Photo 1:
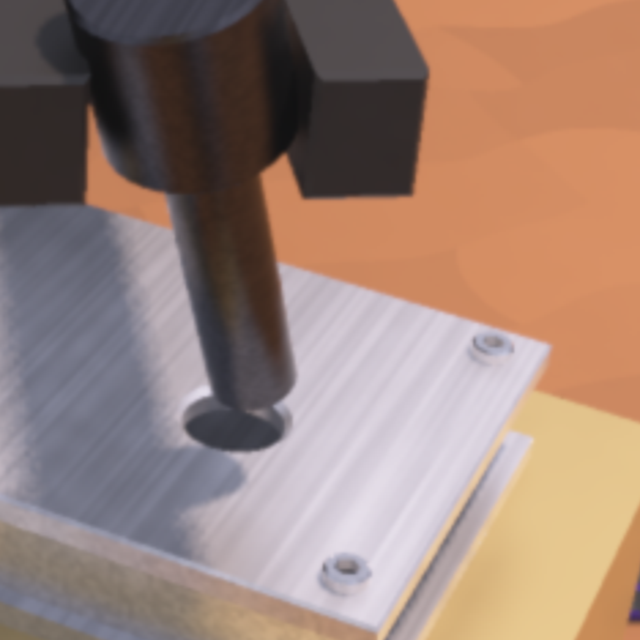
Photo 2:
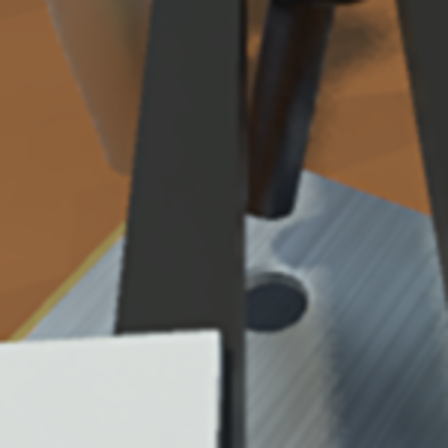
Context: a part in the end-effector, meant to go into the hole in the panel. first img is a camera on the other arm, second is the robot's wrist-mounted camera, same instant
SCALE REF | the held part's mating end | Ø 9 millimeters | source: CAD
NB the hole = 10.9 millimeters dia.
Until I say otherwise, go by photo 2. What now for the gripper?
Swing the part's top 16 degrees left and 10 degrees toward the camera, pivoting on its tip. Shift the part 0.8 mm left and 7.4 mm toward the camera. Then guide it straight in.
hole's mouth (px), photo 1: x=234, y=417
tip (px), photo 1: x=253, y=377
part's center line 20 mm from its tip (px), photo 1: x=223, y=235
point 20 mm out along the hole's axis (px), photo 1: x=251, y=255
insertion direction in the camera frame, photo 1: [-0.09, 0.84, 0.54]
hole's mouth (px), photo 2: x=268, y=297
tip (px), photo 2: x=262, y=201
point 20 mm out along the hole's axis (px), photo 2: x=254, y=186
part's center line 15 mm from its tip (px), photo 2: x=282, y=104
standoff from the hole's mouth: 10.4 mm
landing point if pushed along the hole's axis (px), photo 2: x=269, y=256
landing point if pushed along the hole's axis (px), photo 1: x=243, y=460
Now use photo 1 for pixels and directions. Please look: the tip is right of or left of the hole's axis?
right
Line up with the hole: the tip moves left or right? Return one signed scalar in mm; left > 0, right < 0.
1.5
